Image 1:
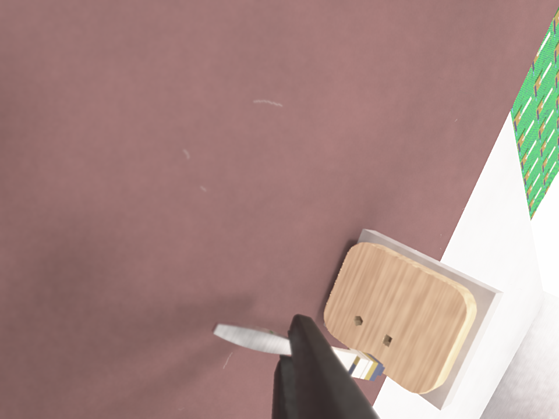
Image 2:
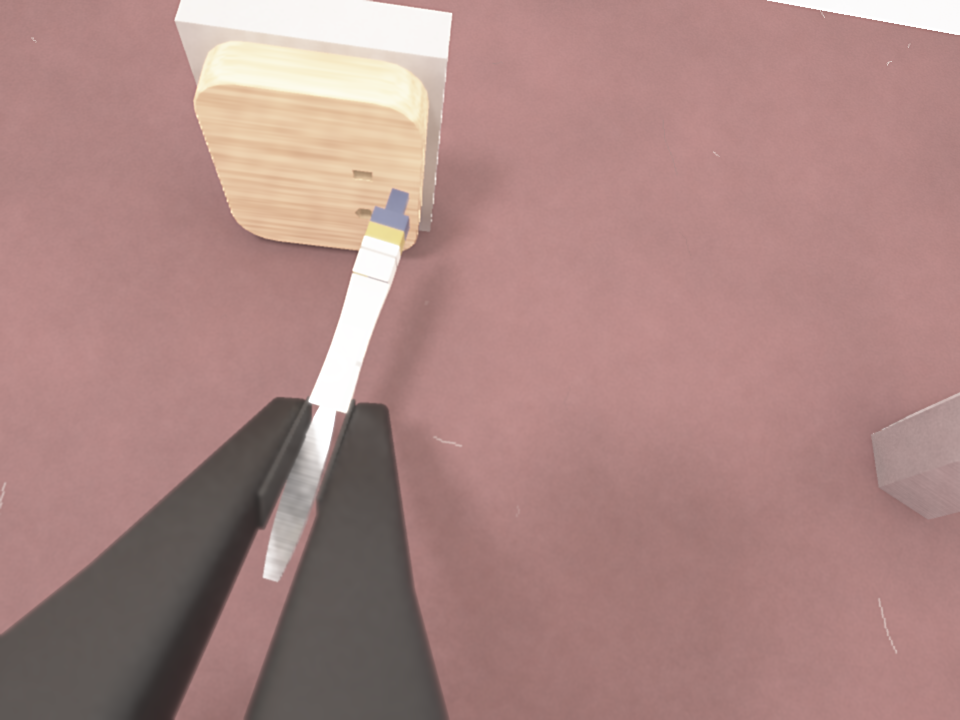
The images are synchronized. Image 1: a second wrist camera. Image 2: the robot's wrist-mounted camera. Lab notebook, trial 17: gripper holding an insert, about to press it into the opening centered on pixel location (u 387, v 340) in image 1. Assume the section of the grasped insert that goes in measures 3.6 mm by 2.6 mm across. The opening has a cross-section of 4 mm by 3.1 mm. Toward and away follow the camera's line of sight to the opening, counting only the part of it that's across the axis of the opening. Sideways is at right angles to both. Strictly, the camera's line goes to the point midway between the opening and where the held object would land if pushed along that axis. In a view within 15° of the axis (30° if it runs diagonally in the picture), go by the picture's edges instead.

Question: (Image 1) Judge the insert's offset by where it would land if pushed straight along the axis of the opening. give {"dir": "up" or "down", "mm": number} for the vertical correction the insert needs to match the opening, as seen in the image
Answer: {"dir": "up", "mm": 9.2}
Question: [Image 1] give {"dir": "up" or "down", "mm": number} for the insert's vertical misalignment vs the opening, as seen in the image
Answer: {"dir": "down", "mm": 9.2}
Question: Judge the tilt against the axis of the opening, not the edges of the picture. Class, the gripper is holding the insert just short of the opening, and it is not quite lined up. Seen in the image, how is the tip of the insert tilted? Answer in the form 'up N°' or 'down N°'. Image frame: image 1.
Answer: down 17°
